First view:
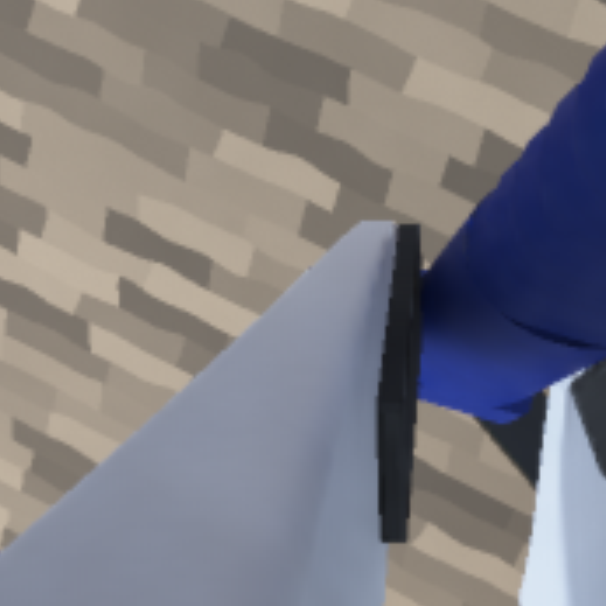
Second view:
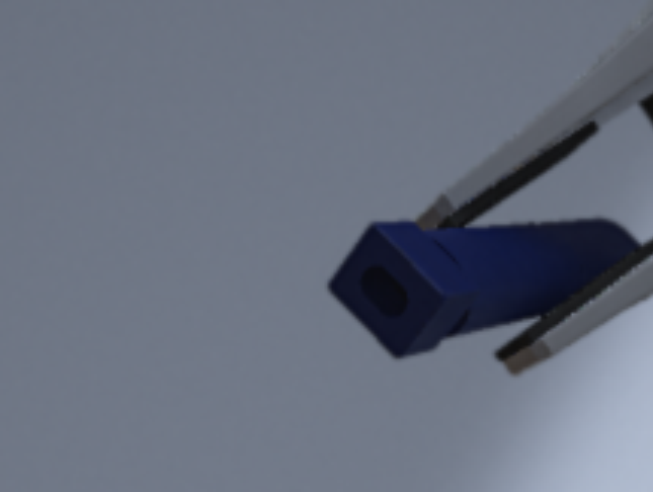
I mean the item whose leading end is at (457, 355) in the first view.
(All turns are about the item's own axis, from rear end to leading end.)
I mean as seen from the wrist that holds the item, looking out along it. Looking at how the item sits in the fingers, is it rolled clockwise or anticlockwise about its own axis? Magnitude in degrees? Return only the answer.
Clockwise, 15°
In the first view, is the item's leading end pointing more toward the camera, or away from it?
Away
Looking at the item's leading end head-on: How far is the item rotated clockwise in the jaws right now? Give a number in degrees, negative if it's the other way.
-15
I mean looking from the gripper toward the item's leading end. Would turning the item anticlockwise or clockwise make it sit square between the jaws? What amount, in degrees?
Anticlockwise, 15°
